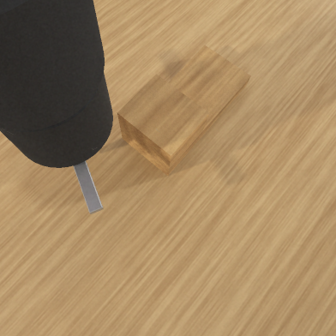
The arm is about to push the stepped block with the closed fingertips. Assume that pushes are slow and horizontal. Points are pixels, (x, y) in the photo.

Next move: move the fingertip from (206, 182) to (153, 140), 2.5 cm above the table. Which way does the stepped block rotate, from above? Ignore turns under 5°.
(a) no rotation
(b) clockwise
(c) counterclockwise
b

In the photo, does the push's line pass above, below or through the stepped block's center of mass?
Below it

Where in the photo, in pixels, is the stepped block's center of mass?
(177, 113)

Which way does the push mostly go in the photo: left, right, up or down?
left
